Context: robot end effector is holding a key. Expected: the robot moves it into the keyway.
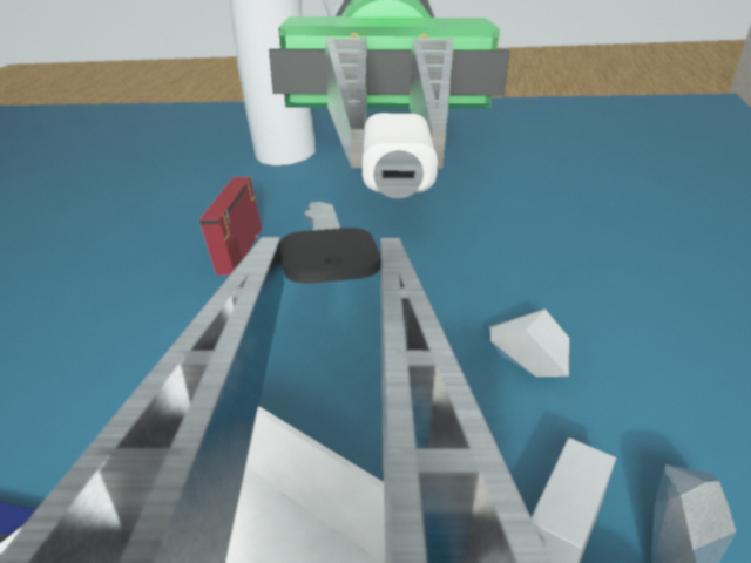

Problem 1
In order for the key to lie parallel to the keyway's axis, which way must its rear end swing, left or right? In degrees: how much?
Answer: left, 11°
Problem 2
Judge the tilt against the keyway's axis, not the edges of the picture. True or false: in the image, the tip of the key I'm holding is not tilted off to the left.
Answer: False
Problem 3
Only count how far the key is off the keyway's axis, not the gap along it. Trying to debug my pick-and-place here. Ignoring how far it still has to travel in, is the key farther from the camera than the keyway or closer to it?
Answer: Farther
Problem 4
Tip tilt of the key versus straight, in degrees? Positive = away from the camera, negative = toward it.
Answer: +4°
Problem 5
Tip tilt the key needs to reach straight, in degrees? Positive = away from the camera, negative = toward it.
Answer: -4°
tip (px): x=315, y=205
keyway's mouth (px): x=398, y=174
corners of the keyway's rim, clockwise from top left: x=381, y=170, x=415, y=170, x=414, y=178, x=381, y=178
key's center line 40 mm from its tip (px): x=333, y=267
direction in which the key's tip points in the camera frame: [-0.20, -0.48, 0.86]
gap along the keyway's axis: 3 mm
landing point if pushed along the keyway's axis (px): x=316, y=200
